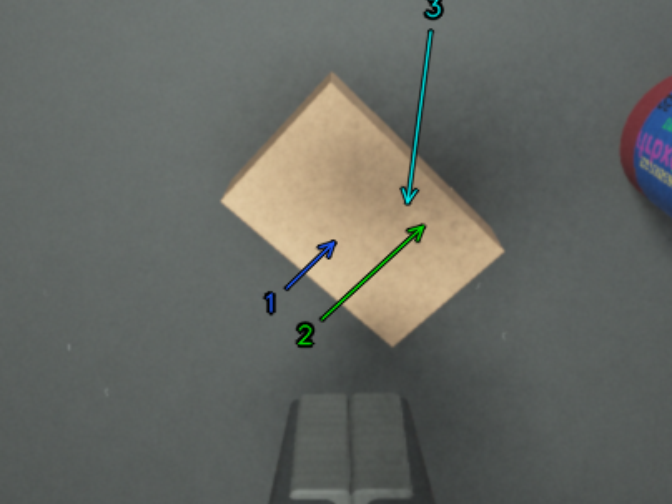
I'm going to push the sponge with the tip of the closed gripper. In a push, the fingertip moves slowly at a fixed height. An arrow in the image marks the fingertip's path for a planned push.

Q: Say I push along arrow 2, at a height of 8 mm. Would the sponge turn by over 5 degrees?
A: Yes.
